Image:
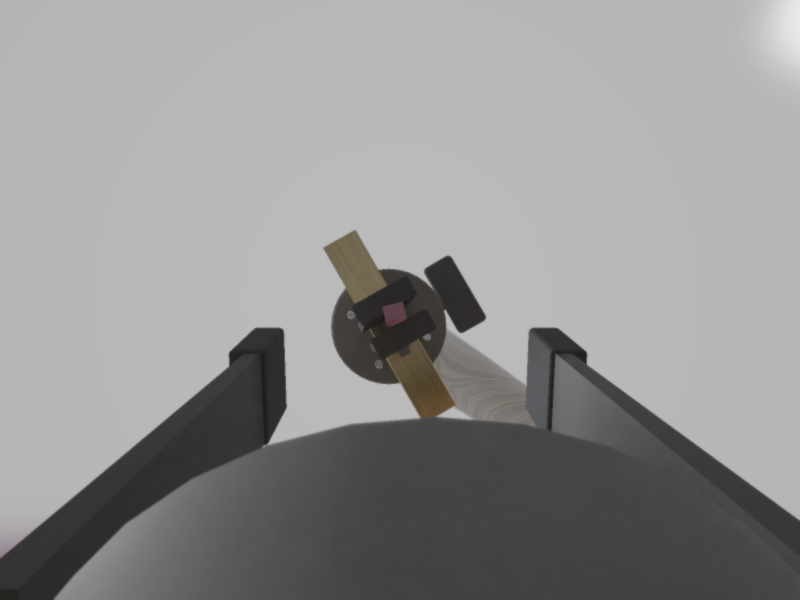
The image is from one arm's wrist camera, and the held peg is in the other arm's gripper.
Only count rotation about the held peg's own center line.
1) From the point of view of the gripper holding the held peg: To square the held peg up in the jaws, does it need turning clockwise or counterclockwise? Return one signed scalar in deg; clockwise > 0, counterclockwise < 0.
16

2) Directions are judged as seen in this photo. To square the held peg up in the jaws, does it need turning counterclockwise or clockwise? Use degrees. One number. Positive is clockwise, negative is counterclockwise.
-16
